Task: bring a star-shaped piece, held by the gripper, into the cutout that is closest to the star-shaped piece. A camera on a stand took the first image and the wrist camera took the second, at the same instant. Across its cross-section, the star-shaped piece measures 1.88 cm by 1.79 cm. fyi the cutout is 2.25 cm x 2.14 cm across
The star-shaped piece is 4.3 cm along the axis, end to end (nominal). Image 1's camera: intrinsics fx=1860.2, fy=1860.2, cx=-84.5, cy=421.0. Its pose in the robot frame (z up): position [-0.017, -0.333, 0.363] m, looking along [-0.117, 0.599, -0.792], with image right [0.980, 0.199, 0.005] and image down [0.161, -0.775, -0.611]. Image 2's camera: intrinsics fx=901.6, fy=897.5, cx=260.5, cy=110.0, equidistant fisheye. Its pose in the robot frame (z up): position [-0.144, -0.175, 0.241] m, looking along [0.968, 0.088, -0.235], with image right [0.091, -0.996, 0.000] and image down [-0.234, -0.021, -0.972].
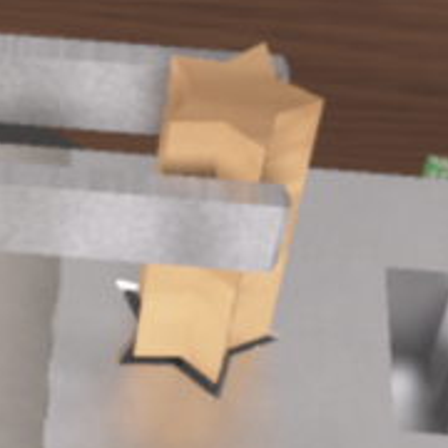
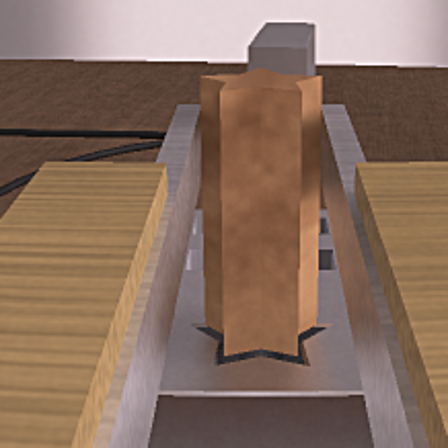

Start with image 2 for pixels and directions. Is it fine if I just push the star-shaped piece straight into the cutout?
Yes. It's lined up and straight, so slide it straight in.
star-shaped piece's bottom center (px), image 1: [194, 328]
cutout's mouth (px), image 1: [190, 328]
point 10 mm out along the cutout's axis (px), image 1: [199, 279]
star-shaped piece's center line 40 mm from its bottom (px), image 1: [236, 110]
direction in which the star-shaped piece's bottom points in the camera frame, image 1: [-0.01, 0.61, 0.79]
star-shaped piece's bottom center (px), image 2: [260, 333]
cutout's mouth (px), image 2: [261, 335]
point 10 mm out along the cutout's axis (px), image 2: [261, 280]
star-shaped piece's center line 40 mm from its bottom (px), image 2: [260, 97]
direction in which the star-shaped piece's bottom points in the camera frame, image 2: [0.00, 0.97, 0.24]
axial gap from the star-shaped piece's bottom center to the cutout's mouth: 0 mm
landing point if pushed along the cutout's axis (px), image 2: [260, 333]
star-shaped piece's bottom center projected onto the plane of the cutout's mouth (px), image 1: [194, 329]
